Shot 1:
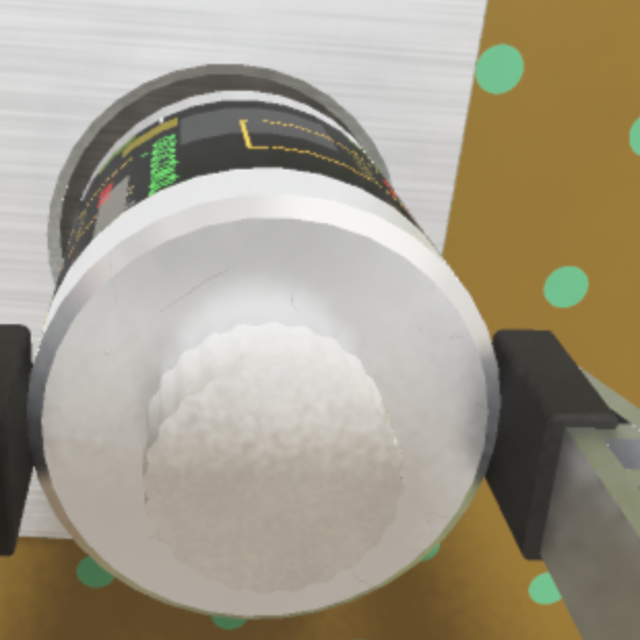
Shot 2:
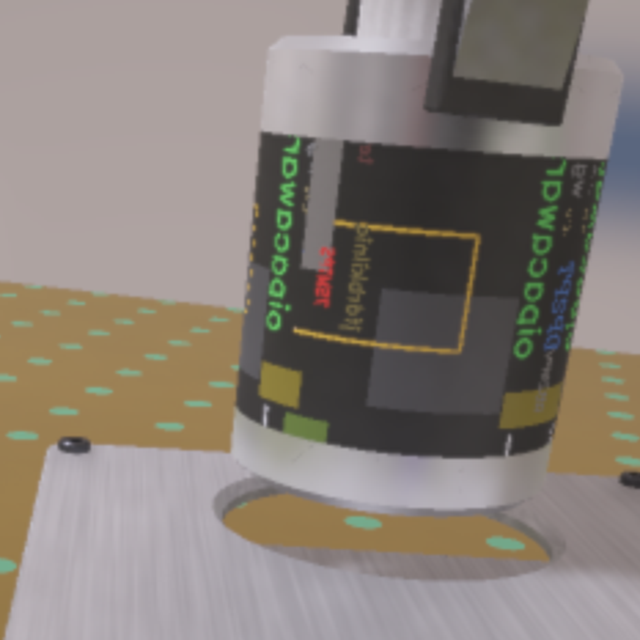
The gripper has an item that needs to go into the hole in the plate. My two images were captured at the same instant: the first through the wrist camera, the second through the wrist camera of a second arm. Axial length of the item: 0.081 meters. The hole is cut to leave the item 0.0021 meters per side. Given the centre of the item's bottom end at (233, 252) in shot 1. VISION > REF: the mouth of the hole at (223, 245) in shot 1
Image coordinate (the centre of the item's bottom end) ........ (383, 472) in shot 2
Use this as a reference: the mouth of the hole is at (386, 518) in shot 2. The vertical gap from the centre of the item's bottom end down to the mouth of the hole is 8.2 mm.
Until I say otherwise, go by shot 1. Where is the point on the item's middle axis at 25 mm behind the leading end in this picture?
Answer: (242, 302)
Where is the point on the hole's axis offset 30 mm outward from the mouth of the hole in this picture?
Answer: (231, 303)
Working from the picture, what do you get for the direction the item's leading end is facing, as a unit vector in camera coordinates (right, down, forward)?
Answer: [-0.01, -0.42, 0.91]
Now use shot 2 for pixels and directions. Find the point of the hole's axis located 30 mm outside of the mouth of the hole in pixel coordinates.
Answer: (410, 352)
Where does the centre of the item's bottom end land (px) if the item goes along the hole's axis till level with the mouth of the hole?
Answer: (377, 515)
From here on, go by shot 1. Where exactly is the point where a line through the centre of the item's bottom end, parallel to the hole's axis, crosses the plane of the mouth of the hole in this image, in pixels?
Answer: (231, 238)
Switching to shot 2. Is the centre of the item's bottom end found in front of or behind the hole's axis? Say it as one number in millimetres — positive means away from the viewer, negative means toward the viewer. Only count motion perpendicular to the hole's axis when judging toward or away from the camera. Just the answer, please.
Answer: 1.0
